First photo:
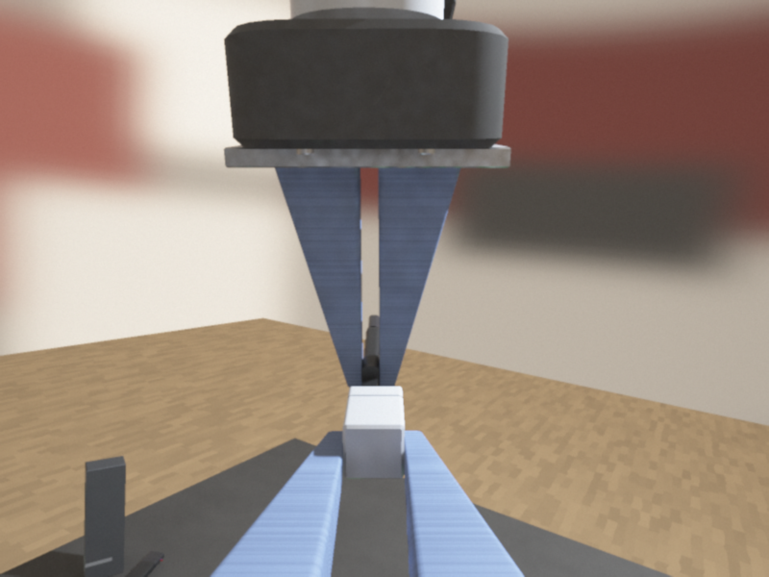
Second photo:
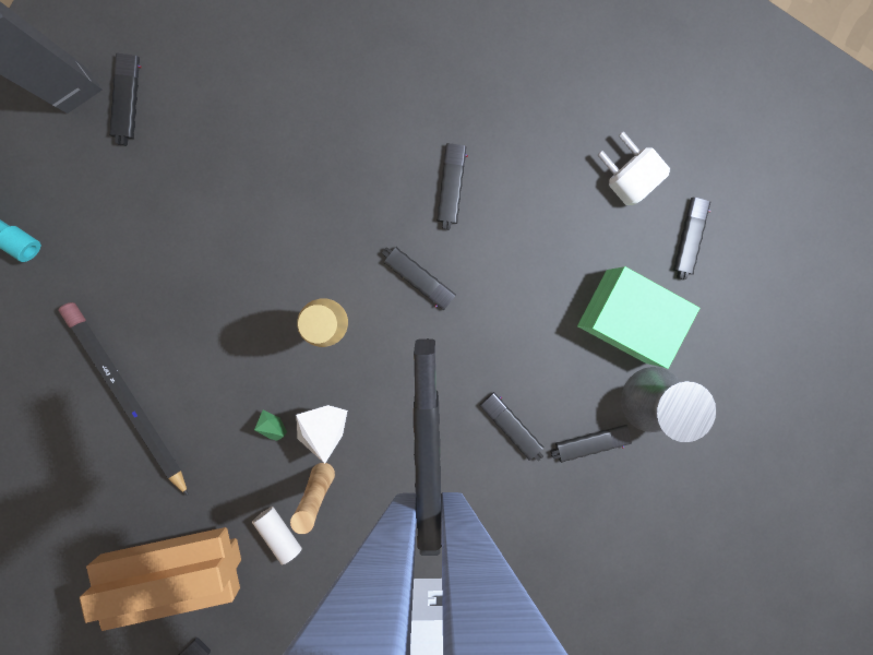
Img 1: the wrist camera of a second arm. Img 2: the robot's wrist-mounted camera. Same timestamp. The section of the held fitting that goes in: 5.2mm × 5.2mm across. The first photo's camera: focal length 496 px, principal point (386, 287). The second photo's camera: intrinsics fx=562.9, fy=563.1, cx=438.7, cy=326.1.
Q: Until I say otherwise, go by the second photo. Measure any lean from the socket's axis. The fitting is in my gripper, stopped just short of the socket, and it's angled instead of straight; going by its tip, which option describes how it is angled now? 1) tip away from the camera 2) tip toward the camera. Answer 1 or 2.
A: 1
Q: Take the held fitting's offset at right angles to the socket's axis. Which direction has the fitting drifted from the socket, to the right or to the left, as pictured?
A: It has drifted to the left.
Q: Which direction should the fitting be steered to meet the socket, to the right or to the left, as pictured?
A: It should be steered to the right.
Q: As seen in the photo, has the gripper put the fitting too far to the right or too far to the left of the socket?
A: It has put it too far to the left.
